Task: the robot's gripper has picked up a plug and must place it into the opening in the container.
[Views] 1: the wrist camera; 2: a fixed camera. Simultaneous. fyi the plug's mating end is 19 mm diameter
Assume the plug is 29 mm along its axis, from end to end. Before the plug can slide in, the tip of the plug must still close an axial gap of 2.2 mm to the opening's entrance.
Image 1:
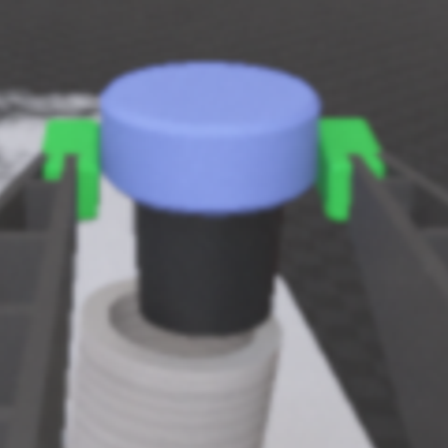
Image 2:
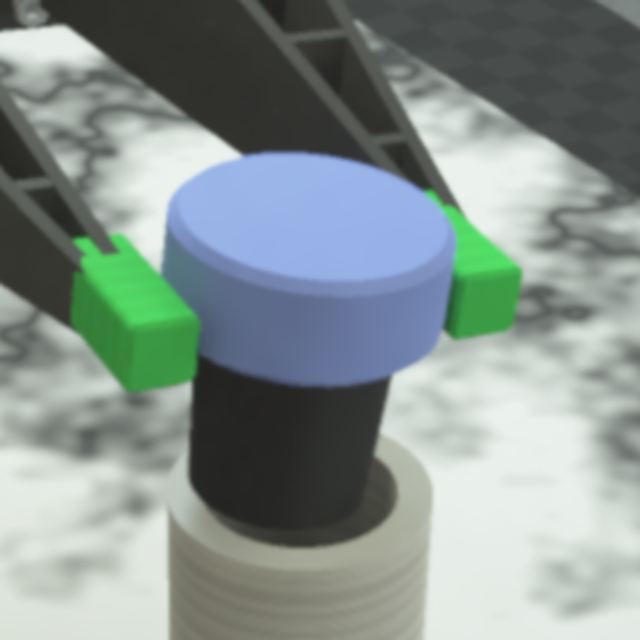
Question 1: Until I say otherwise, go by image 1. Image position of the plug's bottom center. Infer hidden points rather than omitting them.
[205, 306]

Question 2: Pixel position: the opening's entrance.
[182, 321]

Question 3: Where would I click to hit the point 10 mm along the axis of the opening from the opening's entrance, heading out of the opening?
[191, 251]

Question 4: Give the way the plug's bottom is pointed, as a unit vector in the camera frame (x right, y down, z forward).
[0.00, 0.97, 0.26]

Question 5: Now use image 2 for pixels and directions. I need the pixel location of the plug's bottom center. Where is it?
[276, 480]

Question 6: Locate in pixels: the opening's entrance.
[300, 489]

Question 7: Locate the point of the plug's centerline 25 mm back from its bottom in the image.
[307, 252]

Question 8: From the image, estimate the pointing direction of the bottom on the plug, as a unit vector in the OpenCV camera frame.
[-0.09, 0.79, 0.60]

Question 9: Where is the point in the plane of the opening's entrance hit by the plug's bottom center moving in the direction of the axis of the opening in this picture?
[276, 498]

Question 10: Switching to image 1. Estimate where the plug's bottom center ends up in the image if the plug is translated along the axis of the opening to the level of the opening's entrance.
[203, 321]

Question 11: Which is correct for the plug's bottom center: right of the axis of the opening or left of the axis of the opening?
right

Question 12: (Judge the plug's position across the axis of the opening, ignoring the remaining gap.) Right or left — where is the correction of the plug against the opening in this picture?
Left

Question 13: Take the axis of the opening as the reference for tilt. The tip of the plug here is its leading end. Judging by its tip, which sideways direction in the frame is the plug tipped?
Right

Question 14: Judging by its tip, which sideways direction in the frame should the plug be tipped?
Left

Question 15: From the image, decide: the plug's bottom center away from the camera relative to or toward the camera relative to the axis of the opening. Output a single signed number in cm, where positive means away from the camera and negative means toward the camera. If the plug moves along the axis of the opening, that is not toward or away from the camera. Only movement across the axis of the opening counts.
+0.06

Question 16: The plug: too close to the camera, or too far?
Too far
